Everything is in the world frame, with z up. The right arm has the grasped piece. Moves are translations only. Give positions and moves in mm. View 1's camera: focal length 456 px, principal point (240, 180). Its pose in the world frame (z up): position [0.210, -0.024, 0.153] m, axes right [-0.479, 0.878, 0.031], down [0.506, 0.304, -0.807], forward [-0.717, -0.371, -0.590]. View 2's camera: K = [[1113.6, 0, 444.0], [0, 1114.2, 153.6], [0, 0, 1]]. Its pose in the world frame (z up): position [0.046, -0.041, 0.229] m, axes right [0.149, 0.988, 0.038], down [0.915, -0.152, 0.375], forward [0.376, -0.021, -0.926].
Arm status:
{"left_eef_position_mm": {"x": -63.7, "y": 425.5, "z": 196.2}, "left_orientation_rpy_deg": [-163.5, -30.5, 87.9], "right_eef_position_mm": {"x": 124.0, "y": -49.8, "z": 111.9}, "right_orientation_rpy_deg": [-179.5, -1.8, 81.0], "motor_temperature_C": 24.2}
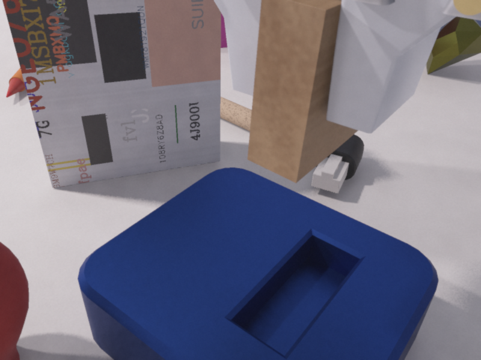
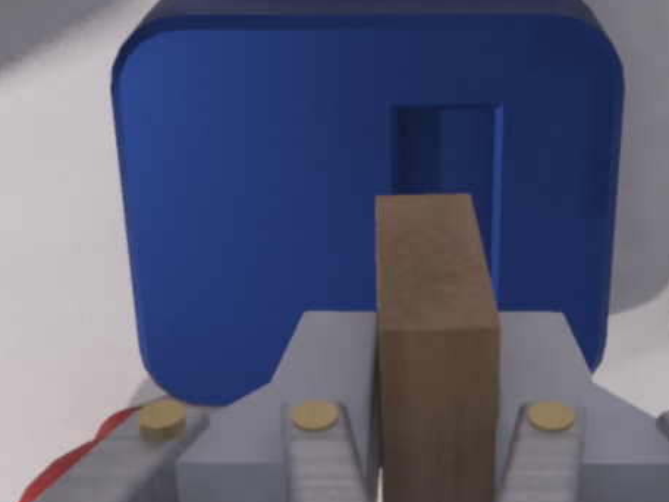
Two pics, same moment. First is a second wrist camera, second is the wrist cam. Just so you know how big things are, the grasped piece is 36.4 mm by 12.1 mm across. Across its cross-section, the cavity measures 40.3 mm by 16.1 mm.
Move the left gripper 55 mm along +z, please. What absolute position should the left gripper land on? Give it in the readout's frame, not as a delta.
{"x": -63.7, "y": 425.5, "z": 251.2}
